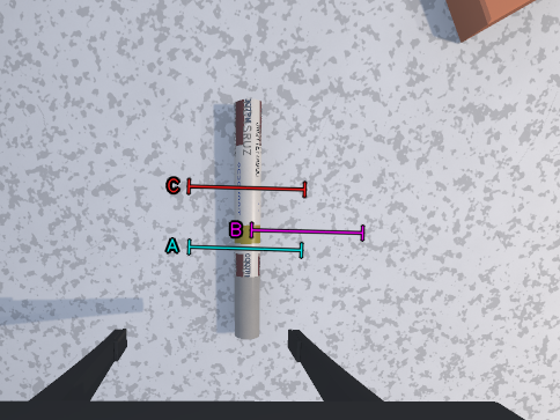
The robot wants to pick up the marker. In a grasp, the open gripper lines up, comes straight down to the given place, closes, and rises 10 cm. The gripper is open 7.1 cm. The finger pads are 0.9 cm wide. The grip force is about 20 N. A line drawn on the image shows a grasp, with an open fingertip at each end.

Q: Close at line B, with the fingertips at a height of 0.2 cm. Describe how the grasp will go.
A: A finger hits the marker on the way in.
